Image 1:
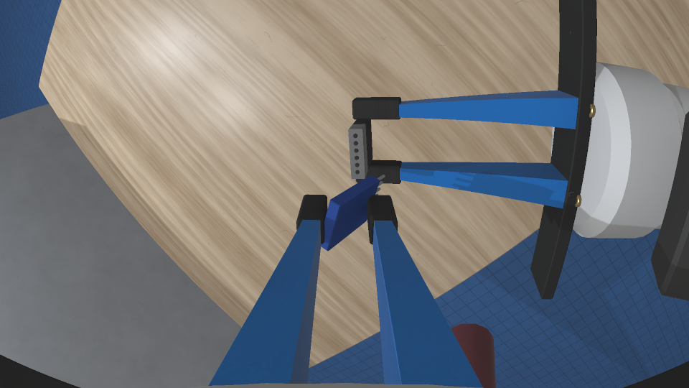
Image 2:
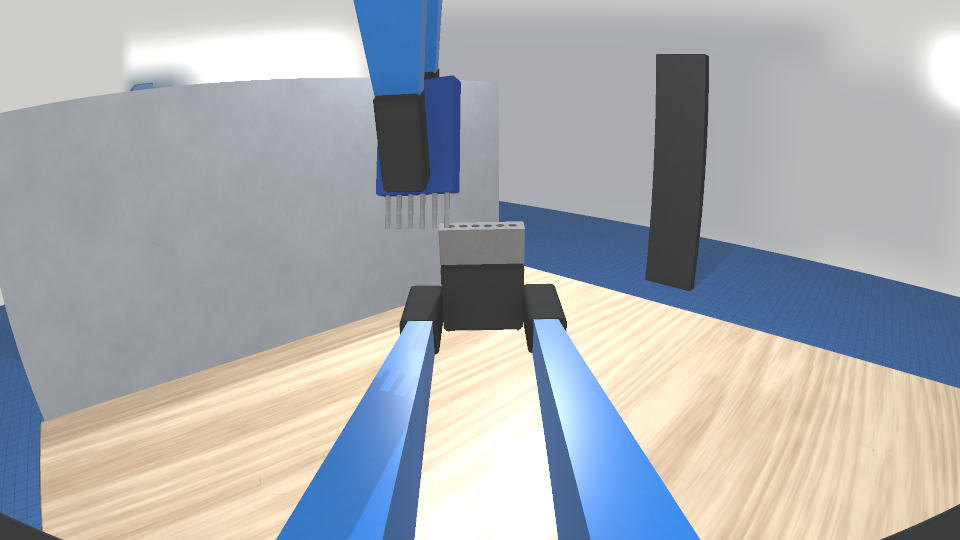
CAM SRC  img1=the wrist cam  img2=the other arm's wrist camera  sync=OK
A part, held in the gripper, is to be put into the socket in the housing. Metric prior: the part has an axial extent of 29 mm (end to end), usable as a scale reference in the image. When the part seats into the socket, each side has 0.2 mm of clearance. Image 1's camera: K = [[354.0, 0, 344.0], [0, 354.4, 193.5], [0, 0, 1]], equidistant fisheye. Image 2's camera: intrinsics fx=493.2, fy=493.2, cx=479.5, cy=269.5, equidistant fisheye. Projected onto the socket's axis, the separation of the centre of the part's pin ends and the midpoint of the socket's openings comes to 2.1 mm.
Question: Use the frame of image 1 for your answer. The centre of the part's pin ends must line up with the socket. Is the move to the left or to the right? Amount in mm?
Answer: left, 11.3 mm
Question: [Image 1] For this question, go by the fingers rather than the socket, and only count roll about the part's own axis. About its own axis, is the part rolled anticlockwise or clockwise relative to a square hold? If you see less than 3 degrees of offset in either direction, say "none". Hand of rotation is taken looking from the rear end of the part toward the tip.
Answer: clockwise
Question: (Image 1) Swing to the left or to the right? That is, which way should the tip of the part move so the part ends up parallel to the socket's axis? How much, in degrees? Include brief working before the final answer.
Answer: Tip at [378, 191]
20 mm back along its center line: [346, 214]
If it were straight, that would be at [371, 218]
The difference has a component of 24.5 px to the left
At about 3.44 px/mm, that's 24.5 / 3.44 = 7.1 mm
Its rear end leans asin(7.1 / 20) = 21° that way, so its tip points to the right
Answer: left, 21 degrees
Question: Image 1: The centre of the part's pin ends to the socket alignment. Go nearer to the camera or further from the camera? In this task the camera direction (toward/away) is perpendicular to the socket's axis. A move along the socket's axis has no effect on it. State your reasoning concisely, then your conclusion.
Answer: Image 1: tip at [378, 191], socket at [356, 154]
Image 2: tip at [416, 228], socket at [481, 225]
Let g be the gap along the axis, d the offset away from image 1's camera, and s the offset to the right in image 1
s ≈ 11.3 mm
In image 1 it looks 7.5 mm out along the axis: 0.33 g + 0.93 d - 0.14 s = 7.5
In image 2 it looks -0.3 mm out along the axis: 0.95 g + 0.12 d - 0.29 s = -0.3
Solving: g = 2.0 mm, d = 9.1 mm
Answer: nearer
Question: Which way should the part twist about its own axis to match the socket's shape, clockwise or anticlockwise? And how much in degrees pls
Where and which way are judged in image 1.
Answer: anticlockwise, 20 degrees
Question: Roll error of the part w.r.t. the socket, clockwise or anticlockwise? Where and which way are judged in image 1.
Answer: clockwise
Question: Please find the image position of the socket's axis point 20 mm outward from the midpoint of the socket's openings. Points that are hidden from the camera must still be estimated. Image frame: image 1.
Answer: [345, 175]
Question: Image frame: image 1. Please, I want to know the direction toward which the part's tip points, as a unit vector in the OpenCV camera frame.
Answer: [0.54, -0.34, 0.77]
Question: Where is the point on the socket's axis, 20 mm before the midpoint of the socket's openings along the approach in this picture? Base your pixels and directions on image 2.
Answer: [480, 128]
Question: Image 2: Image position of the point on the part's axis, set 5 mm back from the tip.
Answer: [416, 202]
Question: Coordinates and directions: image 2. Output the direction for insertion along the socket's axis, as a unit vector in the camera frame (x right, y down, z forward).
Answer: [0.02, 0.92, 0.40]
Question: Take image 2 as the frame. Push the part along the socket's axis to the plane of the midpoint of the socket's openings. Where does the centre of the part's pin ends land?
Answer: [417, 238]
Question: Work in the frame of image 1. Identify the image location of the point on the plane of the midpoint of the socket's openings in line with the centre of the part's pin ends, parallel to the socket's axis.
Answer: [379, 189]
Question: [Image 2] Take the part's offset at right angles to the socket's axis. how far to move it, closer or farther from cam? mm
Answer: farther, 6.4 mm
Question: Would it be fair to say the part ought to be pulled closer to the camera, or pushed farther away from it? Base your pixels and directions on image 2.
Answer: pushed
